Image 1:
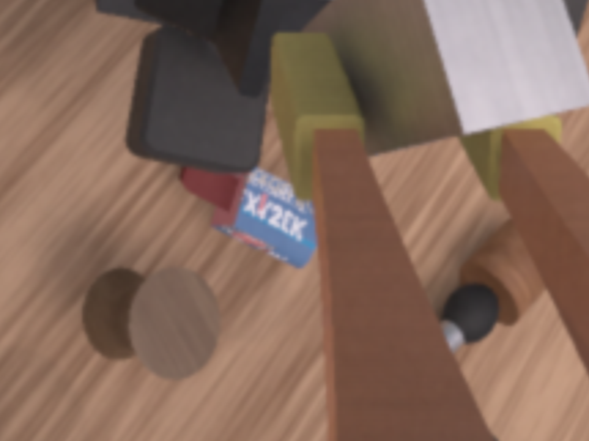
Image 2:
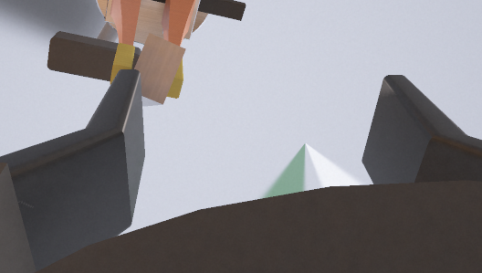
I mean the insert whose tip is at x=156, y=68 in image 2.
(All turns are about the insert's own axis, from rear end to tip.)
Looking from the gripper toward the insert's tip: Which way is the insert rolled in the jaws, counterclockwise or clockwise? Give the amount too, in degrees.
counterclockwise, 12 degrees

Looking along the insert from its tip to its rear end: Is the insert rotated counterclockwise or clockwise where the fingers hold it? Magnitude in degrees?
clockwise, 12 degrees

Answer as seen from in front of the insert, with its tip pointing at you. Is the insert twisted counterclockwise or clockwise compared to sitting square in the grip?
clockwise

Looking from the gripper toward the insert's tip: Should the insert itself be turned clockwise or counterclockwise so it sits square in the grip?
clockwise

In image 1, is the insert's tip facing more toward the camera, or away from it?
away

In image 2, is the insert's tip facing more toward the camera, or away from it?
toward
